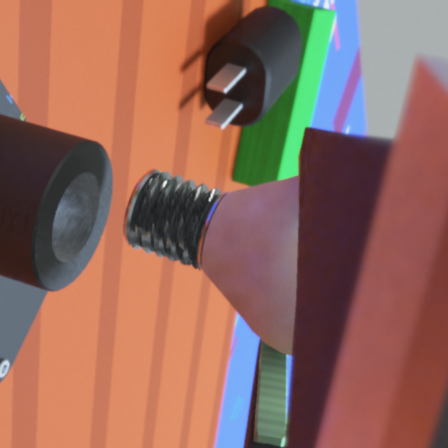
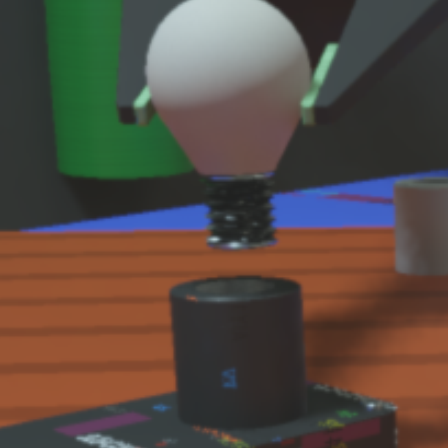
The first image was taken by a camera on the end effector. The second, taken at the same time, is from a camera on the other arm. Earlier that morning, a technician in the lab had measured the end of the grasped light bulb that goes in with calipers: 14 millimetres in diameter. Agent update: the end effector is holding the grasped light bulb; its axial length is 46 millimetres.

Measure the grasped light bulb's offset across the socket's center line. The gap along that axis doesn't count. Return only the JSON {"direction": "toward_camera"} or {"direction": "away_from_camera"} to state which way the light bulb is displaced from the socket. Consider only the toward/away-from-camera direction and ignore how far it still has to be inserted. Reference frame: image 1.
{"direction": "away_from_camera"}
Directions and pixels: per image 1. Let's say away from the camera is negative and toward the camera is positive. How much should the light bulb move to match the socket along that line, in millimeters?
+3.4 mm
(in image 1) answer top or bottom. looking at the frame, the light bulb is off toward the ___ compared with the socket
top
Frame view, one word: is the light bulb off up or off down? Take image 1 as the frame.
up
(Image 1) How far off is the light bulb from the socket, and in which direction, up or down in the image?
4.6 mm up
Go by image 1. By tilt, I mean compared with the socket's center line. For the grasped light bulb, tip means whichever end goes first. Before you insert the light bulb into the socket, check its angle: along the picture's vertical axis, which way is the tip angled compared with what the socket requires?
Up
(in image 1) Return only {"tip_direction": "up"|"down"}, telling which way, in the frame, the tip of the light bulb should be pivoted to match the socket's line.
{"tip_direction": "down"}
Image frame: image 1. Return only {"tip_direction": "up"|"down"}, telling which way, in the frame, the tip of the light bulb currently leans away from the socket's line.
{"tip_direction": "up"}
